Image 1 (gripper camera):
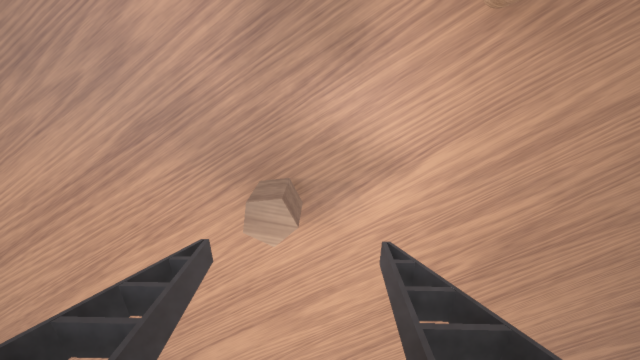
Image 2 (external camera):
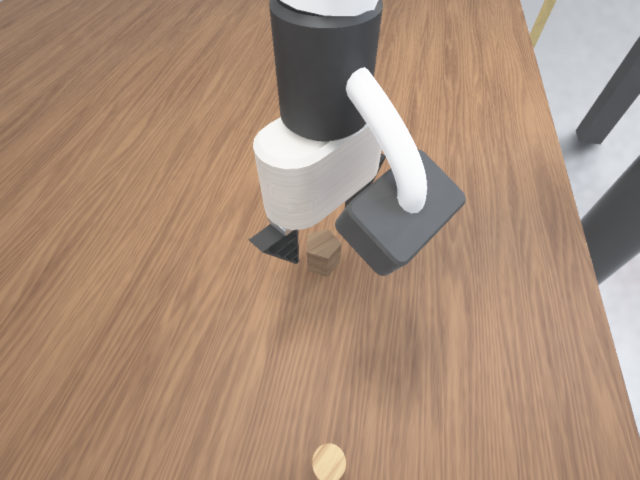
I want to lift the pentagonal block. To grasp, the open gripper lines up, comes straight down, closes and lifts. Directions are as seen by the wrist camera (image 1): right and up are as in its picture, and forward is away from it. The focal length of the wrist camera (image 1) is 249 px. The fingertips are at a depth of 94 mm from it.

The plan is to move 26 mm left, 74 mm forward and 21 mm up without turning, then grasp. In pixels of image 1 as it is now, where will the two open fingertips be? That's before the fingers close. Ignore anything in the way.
(221, 188) and (315, 189)

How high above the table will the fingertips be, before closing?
17 mm

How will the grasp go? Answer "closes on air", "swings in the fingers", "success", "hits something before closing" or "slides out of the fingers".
success

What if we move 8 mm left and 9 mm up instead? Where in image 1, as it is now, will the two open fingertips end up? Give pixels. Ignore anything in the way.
(189, 226) and (358, 228)

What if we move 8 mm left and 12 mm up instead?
(190, 219) and (359, 222)
